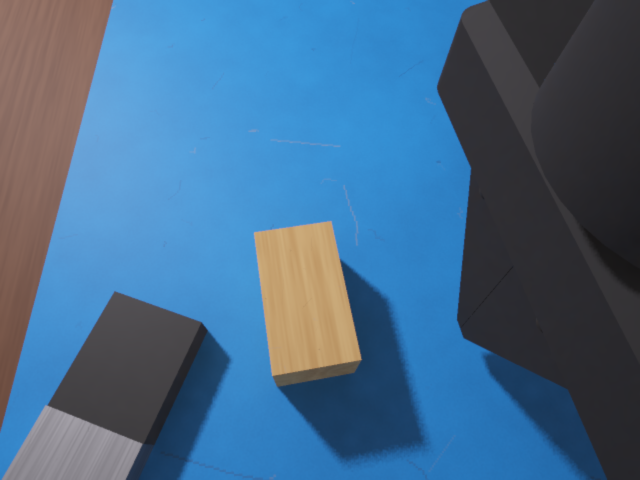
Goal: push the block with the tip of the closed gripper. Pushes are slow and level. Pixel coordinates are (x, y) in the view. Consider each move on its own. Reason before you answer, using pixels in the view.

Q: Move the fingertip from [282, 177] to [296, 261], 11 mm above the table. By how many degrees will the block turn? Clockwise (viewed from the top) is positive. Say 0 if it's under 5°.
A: Center of mass: [304, 303]
The line of the push goes through the center of mass.
That leaves almost no lever to turn it.
Answer: 0

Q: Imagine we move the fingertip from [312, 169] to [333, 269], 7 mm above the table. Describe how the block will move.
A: Center of mass: [304, 303]
Looking along the push, its line passes 15 mm left of the center of mass.
Pushing on the left turns it clockwise.
Answer: It slides, and turns clockwise by about 15° (seen from above).

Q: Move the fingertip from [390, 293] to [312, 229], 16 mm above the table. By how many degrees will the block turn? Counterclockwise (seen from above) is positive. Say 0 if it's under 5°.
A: Center of mass: [304, 303]
Looking along the push, its line passes 25 mm right of the center of mass.
Pushing on the right turns it counterclockwise.
Answer: 19

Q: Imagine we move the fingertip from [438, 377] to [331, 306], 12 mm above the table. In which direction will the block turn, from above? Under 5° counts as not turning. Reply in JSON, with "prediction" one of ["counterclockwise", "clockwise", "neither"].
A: Center of mass: [304, 303]
Looking along the push, its line passes 5 mm right of the center of mass.
The fingertip meets that side 44° from head-on, so it slides along it, and the force ends up near the center of mass.
Answer: {"prediction": "neither"}

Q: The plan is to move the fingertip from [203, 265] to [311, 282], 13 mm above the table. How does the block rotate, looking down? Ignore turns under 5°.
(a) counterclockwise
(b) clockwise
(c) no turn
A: Center of mass: [304, 303]
Looking along the push, its line passes 9 mm left of the center of mass.
Pushing on the left turns it clockwise.
Answer: b

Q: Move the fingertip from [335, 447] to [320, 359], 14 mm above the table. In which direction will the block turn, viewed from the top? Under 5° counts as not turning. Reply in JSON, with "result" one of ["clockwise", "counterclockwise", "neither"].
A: Center of mass: [304, 303]
Looking along the push, its line passes 2 mm right of the center of mass.
That leaves almost no lever to turn it.
Answer: {"result": "neither"}

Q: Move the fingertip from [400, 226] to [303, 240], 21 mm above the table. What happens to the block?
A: Center of mass: [304, 303]
Looking along the push, its line passes 23 mm right of the center of mass.
Pushing on the right turns it counterclockwise.
Answer: It slides, and turns counterclockwise by about 25° (seen from above).

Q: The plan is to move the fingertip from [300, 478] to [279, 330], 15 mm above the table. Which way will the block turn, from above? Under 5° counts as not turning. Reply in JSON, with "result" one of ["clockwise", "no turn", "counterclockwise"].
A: Center of mass: [304, 303]
Looking along the push, its line passes 11 mm left of the center of mass.
Pushing on the left turns it clockwise.
Answer: {"result": "clockwise"}
